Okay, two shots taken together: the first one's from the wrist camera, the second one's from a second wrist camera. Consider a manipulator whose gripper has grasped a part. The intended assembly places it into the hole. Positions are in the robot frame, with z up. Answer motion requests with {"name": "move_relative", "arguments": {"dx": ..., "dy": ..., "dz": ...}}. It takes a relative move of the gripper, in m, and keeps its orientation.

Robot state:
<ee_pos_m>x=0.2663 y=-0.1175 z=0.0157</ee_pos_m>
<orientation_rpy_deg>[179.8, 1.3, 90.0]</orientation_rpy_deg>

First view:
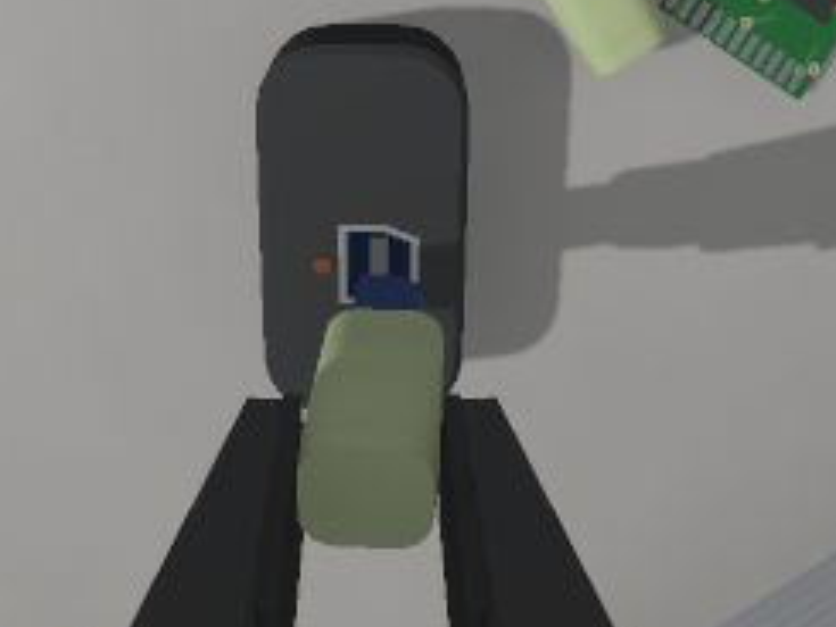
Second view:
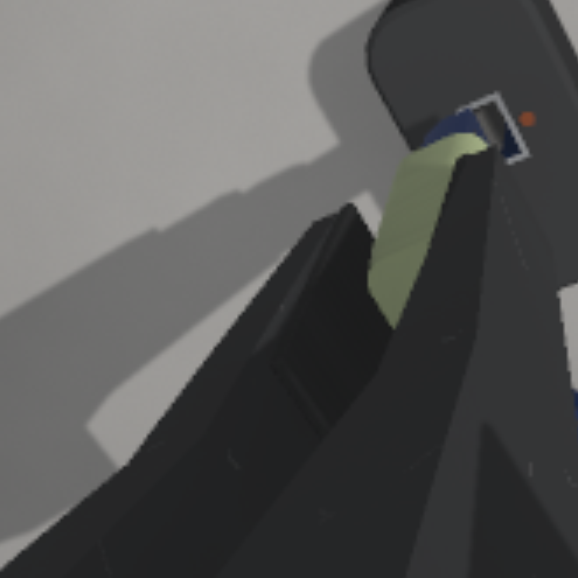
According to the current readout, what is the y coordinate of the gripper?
-0.1175 m

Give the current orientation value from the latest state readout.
[179.8, 1.3, 90.0]
